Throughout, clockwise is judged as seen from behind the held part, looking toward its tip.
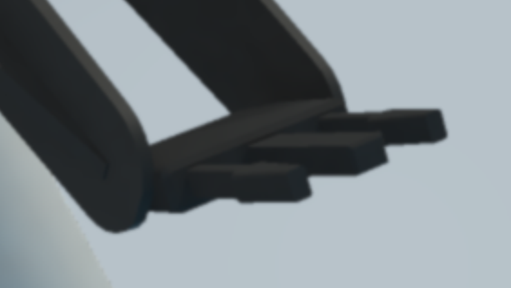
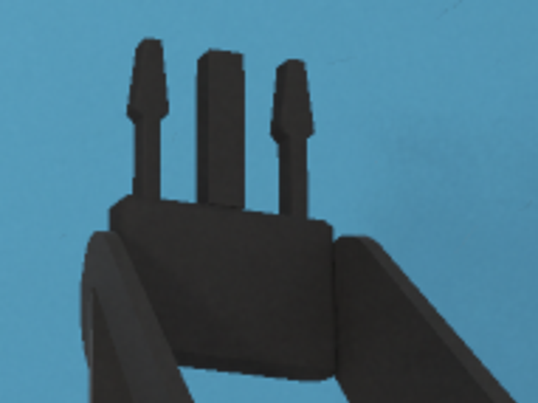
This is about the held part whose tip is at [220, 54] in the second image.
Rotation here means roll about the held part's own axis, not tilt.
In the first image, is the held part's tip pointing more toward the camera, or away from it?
toward

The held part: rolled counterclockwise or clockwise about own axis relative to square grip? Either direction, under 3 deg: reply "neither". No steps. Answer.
clockwise
